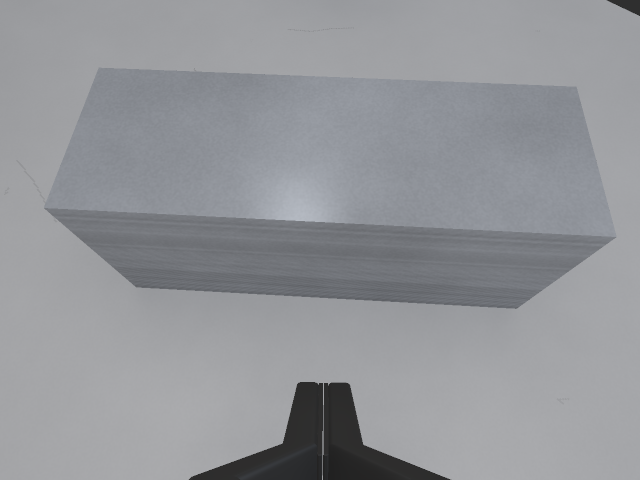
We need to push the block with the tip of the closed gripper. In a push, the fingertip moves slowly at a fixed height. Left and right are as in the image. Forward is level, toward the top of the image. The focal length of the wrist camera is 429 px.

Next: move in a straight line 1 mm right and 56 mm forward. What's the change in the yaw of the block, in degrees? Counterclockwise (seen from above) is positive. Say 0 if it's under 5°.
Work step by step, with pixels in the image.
The push goes from [323, 408] to [326, 225].
In the image, it goes mostly up.
The center of mass is at [328, 200]. Projected to the push's height, it's at [327, 216].
The push's line passes through the center of mass.
Pushing up, through the center of mass, slides it with almost no turn.
Answer: 0
